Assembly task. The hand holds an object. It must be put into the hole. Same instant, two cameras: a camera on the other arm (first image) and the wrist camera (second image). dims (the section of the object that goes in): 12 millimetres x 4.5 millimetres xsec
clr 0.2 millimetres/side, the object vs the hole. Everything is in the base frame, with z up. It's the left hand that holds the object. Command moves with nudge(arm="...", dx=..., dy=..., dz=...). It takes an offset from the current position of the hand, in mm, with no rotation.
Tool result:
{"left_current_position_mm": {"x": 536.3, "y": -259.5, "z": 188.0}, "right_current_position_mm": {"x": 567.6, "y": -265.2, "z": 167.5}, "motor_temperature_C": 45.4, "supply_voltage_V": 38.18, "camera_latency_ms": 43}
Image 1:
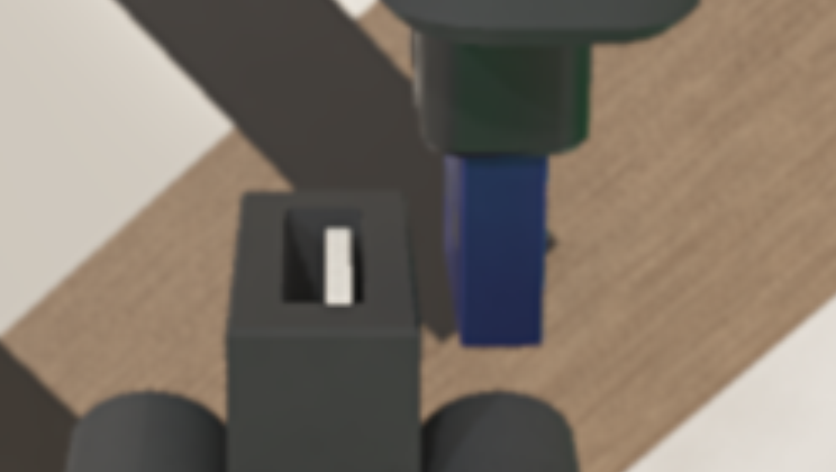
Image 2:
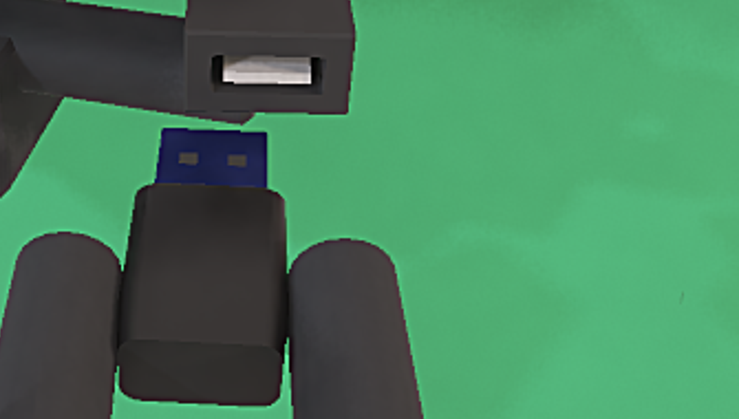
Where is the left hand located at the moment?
{"x": 536.3, "y": -259.5, "z": 188.0}

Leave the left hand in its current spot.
nudge(arm="left", dx=0.0, dy=0.0, dz=0.0)
